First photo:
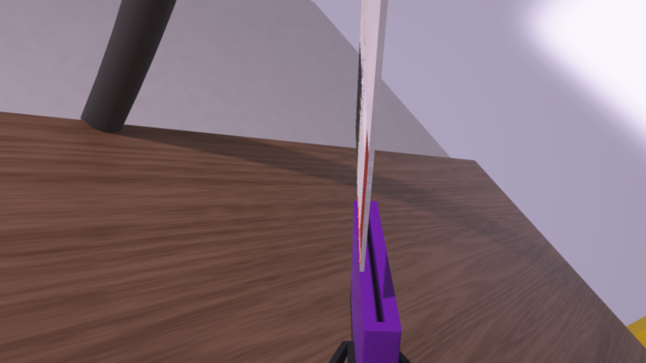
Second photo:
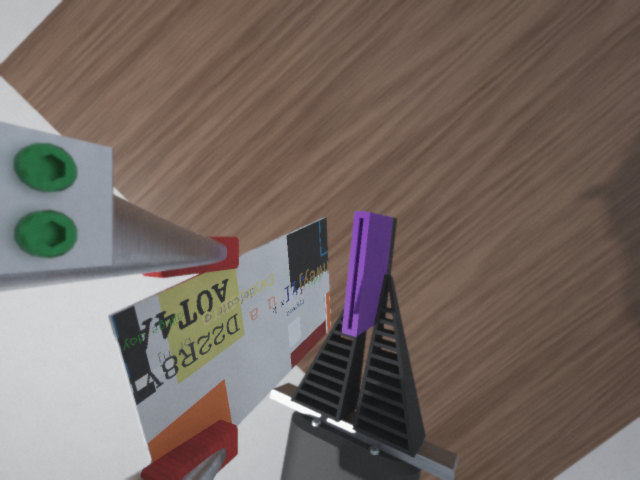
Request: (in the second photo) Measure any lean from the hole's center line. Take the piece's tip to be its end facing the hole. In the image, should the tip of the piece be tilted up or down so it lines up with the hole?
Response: down
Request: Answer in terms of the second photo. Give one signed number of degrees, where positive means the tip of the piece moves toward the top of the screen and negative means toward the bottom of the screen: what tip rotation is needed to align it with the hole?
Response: -16
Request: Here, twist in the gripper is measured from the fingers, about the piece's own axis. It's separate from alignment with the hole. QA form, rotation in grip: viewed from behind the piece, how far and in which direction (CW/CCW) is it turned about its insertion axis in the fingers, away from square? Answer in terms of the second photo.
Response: 7° CW
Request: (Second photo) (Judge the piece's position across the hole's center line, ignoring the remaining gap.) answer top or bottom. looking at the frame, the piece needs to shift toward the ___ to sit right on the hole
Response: bottom
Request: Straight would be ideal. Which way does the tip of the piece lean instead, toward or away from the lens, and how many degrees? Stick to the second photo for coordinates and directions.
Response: Toward the lens, 6°
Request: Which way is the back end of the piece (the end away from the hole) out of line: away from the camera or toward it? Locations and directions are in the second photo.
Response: Away from the camera
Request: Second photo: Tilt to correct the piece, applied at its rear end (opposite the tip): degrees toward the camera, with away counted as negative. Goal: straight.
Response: 6°
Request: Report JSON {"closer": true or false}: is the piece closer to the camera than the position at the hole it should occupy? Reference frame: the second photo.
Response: {"closer": false}
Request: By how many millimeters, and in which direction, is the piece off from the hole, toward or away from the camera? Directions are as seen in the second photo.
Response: 4 mm away from the camera
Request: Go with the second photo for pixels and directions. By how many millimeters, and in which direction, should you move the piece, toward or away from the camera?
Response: 4 mm toward the camera
